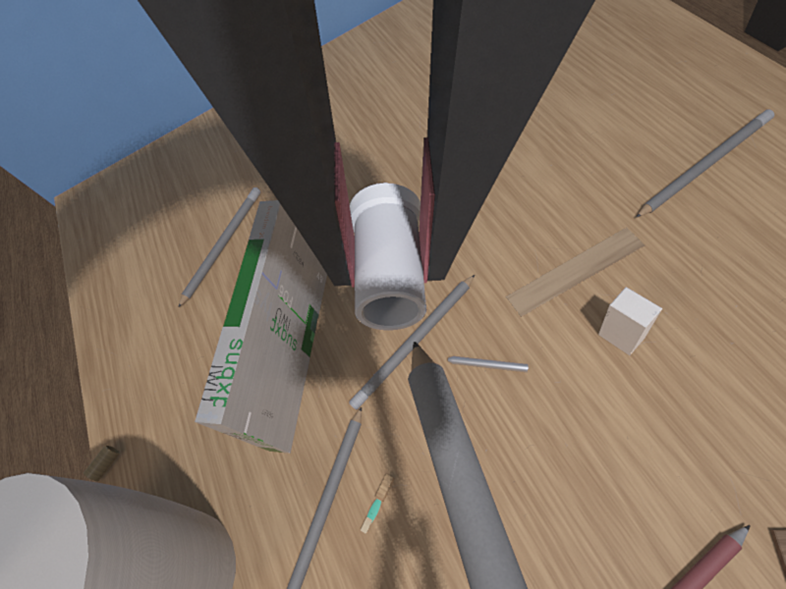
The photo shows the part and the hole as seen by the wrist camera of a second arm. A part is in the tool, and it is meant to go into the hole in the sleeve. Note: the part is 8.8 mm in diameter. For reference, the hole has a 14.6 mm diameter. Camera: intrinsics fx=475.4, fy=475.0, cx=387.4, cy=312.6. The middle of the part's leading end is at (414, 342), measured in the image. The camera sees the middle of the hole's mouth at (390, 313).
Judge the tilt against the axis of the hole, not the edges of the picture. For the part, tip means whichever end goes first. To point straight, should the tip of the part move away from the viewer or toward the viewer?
toward
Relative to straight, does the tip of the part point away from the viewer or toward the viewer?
away
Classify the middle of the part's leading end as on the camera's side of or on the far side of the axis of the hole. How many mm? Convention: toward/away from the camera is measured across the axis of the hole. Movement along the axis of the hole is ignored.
1.7 mm to the far side
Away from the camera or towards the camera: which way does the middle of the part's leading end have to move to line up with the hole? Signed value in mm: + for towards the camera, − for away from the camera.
+1.7
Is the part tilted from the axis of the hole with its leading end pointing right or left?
Left
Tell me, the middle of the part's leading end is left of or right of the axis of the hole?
Right
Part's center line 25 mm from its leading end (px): (441, 421)
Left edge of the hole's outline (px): (363, 315)
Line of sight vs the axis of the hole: 58°
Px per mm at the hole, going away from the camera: 2.0
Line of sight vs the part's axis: 45°
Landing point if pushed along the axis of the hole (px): (412, 315)
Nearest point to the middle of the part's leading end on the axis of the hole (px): (392, 341)
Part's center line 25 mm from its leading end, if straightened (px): (422, 439)
